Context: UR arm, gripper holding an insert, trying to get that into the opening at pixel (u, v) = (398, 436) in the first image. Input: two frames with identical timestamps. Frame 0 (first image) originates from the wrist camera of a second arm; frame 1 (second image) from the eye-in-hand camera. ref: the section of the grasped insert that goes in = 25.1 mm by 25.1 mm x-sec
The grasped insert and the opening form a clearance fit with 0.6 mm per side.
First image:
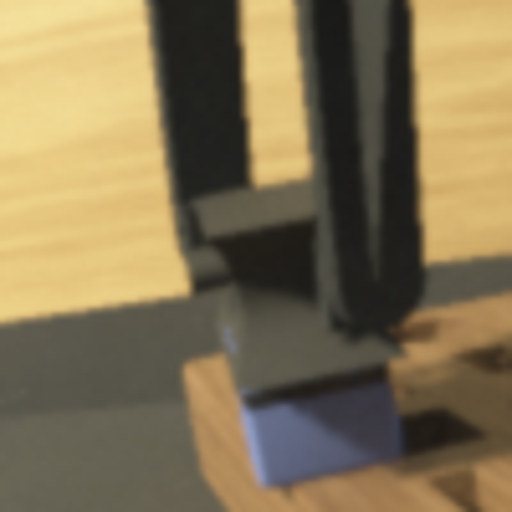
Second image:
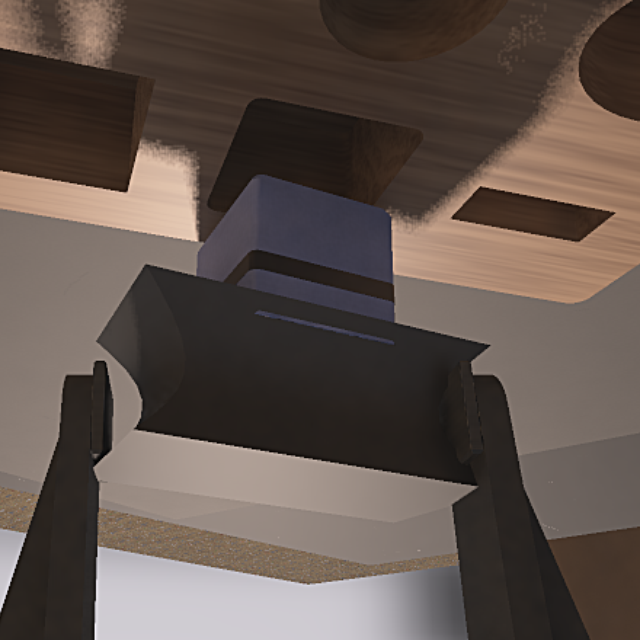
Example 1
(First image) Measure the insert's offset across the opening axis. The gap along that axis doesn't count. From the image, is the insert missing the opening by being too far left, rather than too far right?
Yes
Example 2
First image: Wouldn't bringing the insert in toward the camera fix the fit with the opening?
No
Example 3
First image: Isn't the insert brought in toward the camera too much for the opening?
Yes
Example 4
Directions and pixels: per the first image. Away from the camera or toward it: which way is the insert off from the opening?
toward
